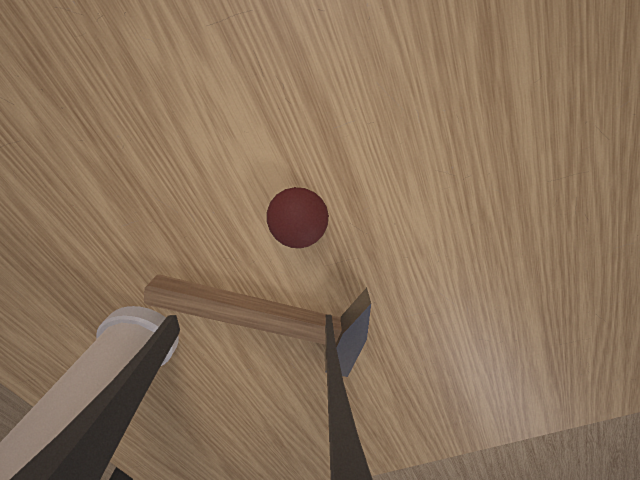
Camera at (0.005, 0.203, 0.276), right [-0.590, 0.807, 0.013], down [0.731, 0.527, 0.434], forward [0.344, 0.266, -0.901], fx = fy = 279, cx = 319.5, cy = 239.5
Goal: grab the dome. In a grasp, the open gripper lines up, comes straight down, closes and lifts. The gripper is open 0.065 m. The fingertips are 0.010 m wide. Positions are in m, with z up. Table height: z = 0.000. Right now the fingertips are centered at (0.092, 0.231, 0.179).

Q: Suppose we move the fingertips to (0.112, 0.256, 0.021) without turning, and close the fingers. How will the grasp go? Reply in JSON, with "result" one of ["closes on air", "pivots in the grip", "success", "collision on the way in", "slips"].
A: {"result": "slips"}

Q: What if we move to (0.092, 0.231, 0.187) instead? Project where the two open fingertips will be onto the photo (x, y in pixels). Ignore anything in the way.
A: (170, 334) and (325, 333)

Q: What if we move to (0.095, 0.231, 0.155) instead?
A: (196, 294) and (320, 293)
